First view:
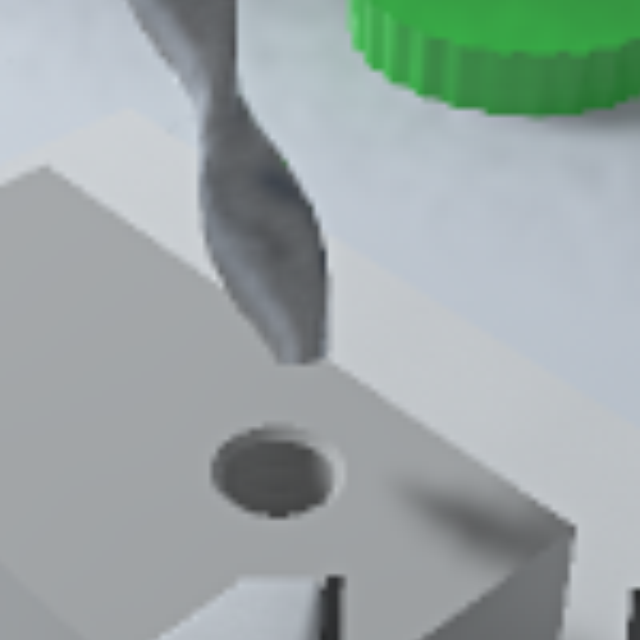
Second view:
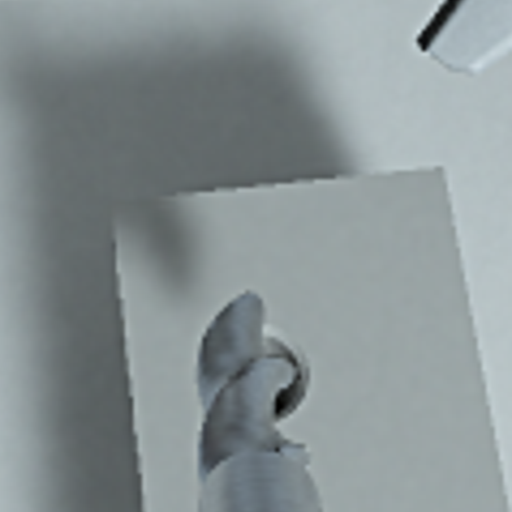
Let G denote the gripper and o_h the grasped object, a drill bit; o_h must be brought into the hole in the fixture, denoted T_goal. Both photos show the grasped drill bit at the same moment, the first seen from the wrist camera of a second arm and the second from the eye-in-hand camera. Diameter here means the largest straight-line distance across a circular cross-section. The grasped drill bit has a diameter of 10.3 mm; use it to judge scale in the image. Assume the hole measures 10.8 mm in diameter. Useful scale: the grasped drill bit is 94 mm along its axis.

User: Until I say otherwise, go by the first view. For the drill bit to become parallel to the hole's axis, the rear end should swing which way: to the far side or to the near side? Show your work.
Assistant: If it were straight, the drill bit would be seen about 51° from end-on
It's seen about 80° from end-on
Its rear end leans 80 - 51 = 29° to the far side, so its leading end points to the near side
Answer: near side
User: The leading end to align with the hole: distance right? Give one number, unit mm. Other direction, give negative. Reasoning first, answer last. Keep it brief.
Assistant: Leading end at [302, 355], hole at [278, 470]
Gap along the axis ≈ 13.4 mm
Pushed straight in, it lands at [301, 465]
Its miss has a component of 22.7 px right
Scale that way ≈ 10.58 px/mm
Offset = 22.7 / 10.58 = 2.1 mm
Answer: -2.1
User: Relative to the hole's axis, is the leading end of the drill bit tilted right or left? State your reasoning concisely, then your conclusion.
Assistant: Leading end at [302, 355]
30 mm back along its center line: [197, 38]
If it were straight, that would be at [308, 67]
The difference has a component of 115.5 px left
At about 11.74 px/mm, that's 115.5 / 11.74 = 9.8 mm
Its rear end leans asin(9.8 / 30) = 19° that way, so its leading end points right
Answer: right
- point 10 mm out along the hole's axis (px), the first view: [278, 389]
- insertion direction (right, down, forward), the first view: [-0.06, 0.83, 0.56]
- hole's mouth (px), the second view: [255, 373]
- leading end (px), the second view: [241, 334]
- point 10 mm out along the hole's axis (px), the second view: [259, 348]
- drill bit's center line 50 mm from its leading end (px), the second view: [258, 496]
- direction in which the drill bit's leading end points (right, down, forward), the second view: [-0.02, -0.19, 0.98]
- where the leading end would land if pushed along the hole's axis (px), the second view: [237, 368]
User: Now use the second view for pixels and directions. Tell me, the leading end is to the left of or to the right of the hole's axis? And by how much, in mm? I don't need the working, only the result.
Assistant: left, 2.2 mm
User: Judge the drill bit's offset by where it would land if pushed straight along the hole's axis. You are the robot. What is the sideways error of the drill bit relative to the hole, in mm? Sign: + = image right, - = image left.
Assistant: -2.2 mm
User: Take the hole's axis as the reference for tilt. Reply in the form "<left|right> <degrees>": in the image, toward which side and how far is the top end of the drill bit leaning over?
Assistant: right 4
